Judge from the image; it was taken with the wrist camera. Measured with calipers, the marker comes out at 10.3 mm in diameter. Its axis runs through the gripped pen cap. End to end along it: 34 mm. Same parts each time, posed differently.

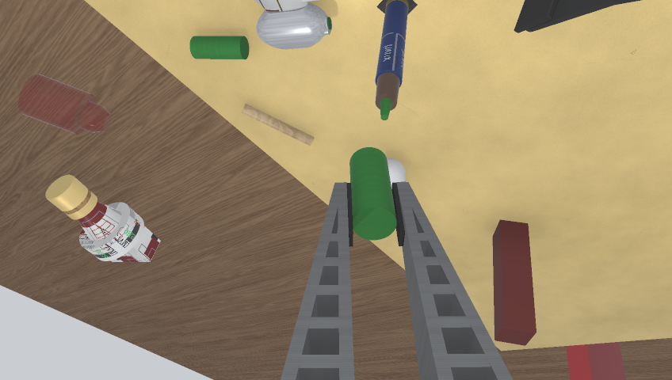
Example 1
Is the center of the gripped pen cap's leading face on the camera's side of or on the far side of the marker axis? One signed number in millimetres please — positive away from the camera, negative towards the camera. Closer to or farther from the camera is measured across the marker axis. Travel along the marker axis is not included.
0

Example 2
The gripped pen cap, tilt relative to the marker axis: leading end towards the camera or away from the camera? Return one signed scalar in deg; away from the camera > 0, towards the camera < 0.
10

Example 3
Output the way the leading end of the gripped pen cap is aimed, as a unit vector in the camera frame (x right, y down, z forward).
[0.00, -0.62, 0.78]

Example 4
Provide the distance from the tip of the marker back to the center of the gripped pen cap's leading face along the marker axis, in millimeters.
27 mm

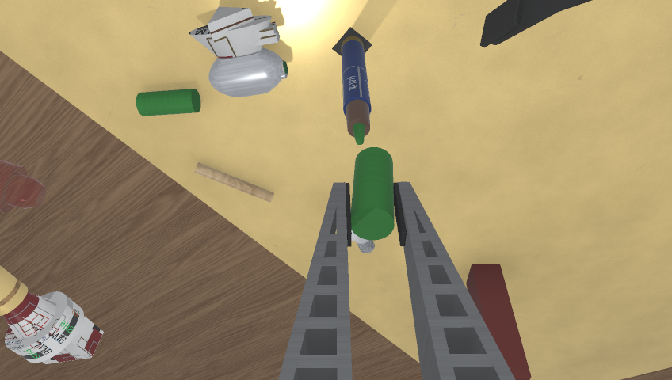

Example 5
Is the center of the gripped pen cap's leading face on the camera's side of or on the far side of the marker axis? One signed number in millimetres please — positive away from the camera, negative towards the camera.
4

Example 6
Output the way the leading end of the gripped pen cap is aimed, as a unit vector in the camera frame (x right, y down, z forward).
[0.08, -0.63, 0.78]

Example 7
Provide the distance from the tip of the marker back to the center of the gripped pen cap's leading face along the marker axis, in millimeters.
10 mm

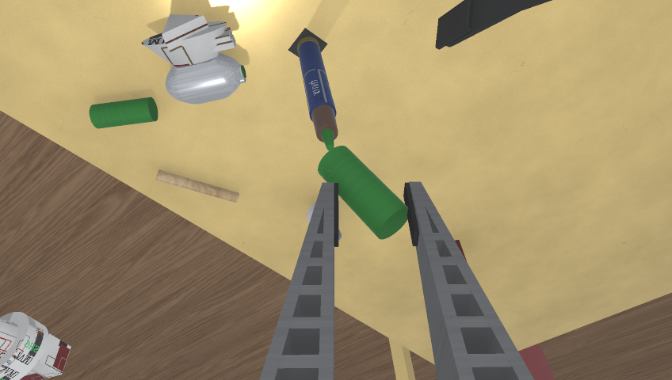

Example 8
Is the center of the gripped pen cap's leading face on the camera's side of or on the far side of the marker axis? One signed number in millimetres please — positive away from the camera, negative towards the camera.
-7

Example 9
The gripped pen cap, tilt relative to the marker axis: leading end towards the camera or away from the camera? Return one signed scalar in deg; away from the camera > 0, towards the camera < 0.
-15

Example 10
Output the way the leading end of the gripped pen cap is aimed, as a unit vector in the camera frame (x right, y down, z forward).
[-0.59, -0.64, 0.49]

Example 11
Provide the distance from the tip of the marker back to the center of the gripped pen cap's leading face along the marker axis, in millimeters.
18 mm

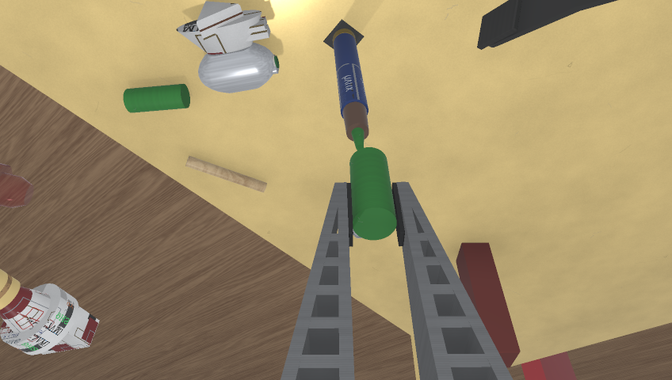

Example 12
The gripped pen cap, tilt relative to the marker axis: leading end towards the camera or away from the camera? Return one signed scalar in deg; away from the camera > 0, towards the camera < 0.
5

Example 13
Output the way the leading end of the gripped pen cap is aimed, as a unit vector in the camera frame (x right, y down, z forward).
[0.00, -0.62, 0.78]

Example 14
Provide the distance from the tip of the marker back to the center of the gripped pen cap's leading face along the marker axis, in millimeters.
9 mm

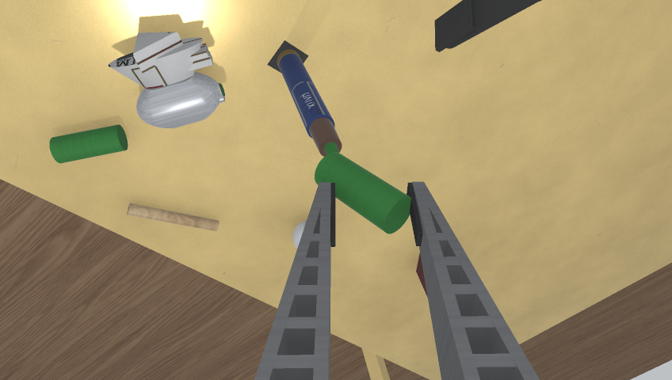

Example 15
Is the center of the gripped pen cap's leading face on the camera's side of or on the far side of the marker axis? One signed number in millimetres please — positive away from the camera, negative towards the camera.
-2

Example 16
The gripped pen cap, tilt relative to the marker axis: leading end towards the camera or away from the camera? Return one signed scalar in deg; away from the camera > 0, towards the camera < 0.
-11

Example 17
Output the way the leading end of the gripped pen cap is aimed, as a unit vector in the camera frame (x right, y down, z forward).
[-0.68, -0.47, 0.56]

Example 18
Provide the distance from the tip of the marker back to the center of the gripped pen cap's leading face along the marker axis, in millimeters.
3 mm

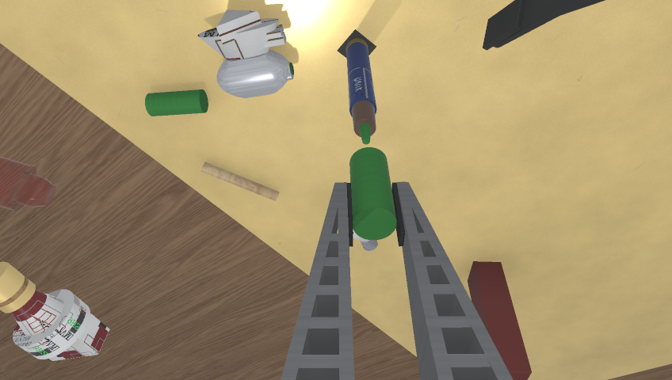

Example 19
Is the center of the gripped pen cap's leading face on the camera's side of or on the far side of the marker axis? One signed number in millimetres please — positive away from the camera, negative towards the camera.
0

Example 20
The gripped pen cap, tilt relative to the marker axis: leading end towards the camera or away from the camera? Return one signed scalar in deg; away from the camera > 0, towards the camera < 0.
0

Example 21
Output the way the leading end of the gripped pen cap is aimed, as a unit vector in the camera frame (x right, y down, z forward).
[0.00, -0.62, 0.78]

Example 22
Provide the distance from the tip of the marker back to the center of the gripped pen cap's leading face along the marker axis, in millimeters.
15 mm
